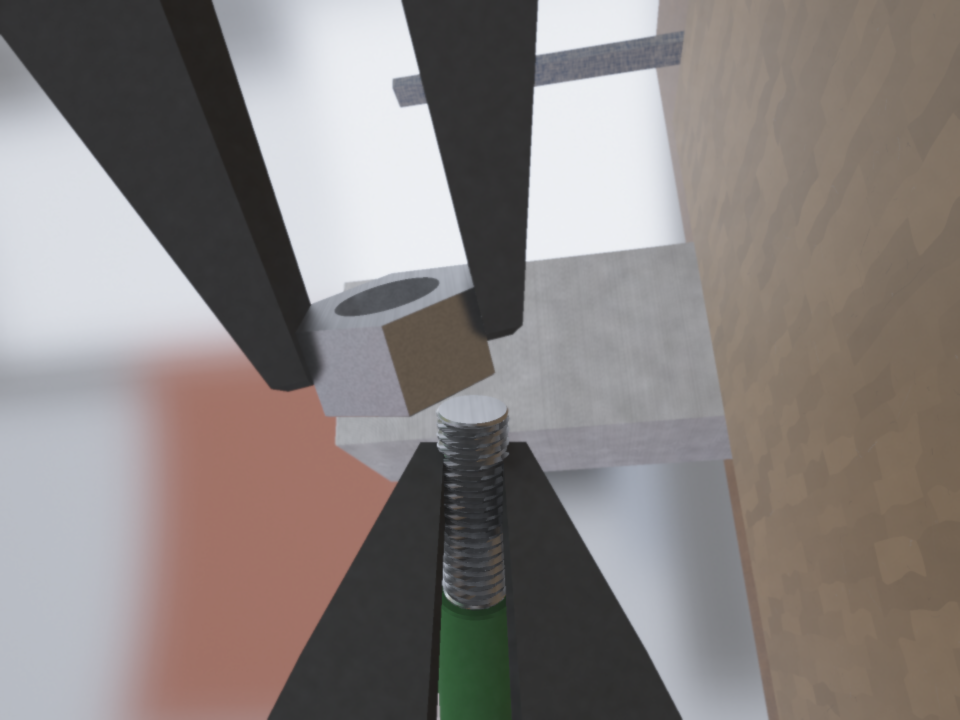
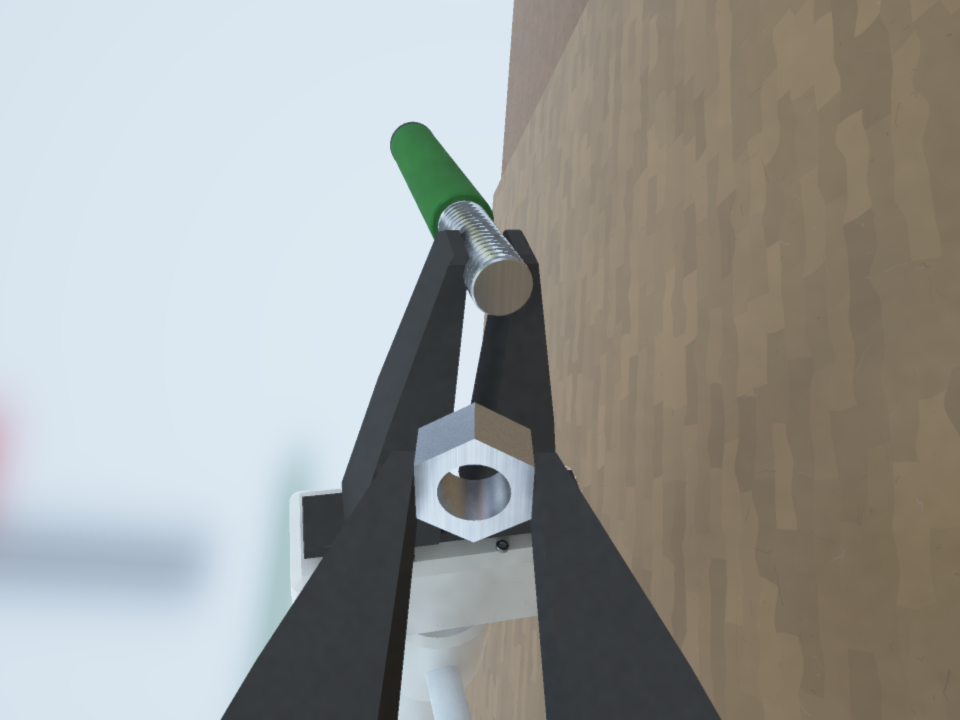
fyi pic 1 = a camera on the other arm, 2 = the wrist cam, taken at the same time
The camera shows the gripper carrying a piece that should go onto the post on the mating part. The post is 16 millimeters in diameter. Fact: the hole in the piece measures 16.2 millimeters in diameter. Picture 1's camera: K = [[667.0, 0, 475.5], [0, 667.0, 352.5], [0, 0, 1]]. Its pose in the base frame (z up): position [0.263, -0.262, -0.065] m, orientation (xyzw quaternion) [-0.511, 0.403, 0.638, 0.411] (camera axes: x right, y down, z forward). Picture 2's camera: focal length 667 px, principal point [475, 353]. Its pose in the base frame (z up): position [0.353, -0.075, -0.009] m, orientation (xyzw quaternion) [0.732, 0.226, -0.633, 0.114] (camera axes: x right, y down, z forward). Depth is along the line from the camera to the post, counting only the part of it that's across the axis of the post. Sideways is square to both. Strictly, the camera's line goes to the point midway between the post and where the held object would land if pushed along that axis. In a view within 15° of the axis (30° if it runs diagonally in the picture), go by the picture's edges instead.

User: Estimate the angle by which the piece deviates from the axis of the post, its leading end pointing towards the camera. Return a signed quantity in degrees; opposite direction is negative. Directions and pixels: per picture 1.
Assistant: -1
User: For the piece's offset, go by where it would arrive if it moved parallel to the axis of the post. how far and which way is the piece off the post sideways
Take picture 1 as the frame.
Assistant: 10.8 mm left
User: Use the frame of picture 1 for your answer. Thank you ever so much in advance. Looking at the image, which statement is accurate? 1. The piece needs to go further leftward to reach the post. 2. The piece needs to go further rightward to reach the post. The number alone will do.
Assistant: 2
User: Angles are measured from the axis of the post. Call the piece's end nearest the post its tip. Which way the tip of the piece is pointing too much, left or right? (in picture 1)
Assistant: It points too much to the right.
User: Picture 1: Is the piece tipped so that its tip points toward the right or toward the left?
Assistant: Its tip points toward the right.
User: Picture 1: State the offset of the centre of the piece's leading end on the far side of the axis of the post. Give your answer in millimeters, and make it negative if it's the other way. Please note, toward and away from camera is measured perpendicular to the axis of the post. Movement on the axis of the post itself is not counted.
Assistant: -32.5
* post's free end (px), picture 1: [472, 408]
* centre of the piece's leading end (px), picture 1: [411, 377]
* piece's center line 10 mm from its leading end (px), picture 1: [393, 318]
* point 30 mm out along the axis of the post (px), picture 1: [470, 270]
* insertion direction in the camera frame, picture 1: [0.01, 0.94, 0.34]
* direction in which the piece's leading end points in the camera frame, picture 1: [0.24, 0.91, 0.35]
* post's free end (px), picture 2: [502, 288]
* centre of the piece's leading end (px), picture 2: [474, 453]
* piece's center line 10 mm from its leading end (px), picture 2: [474, 482]
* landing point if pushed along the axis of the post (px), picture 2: [457, 405]
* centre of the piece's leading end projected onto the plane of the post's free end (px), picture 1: [417, 491]
